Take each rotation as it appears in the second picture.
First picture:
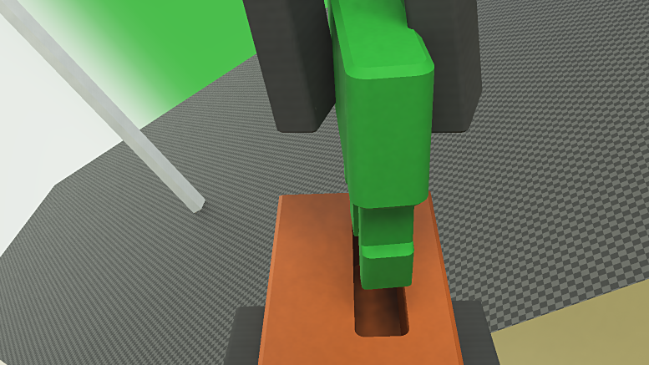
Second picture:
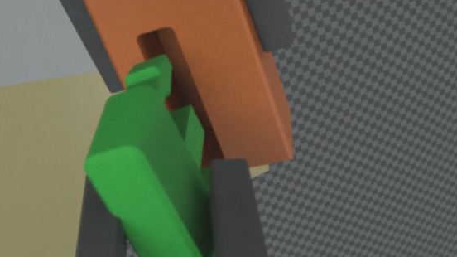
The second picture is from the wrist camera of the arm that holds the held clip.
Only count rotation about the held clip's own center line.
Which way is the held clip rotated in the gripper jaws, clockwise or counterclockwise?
Counterclockwise
